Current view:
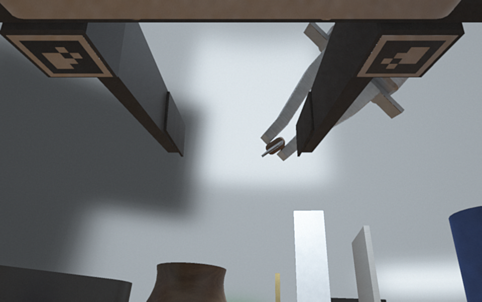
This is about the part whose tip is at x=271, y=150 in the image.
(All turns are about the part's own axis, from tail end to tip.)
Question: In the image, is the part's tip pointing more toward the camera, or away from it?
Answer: Toward
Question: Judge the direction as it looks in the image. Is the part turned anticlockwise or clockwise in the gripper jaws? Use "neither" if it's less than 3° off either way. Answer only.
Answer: Clockwise
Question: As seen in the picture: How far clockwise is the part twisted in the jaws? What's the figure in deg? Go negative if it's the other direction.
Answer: 11
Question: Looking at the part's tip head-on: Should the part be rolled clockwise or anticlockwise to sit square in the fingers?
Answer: Anticlockwise
